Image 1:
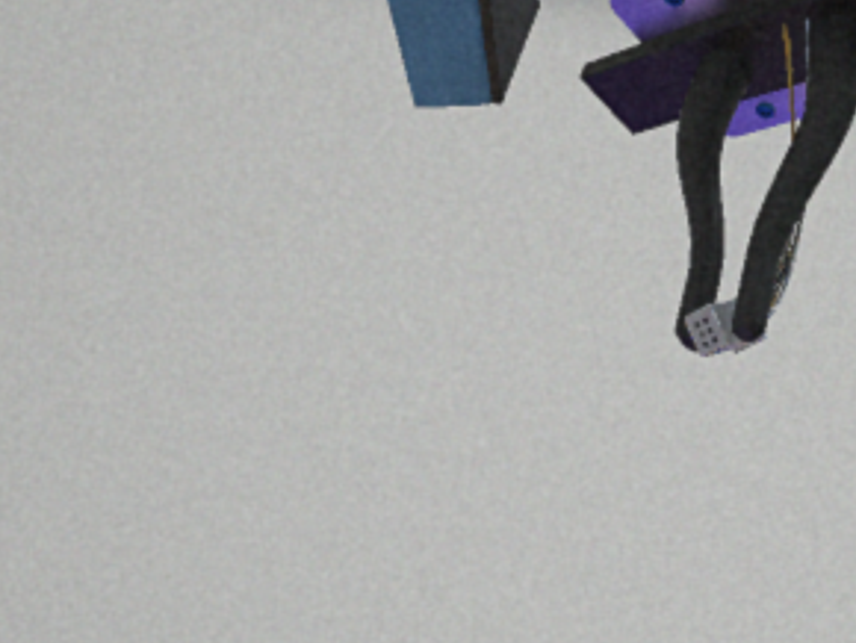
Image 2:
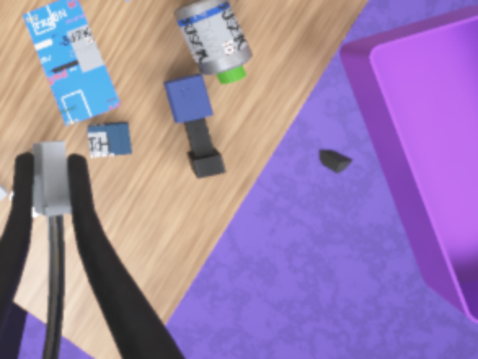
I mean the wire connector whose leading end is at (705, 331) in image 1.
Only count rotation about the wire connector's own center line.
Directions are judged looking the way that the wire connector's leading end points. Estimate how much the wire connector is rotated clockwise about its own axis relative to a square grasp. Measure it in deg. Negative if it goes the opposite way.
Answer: +14.9
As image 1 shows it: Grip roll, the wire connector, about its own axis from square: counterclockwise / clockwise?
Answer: counterclockwise
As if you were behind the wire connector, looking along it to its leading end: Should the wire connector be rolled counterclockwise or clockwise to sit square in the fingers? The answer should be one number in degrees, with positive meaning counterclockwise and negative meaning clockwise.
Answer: +14.9
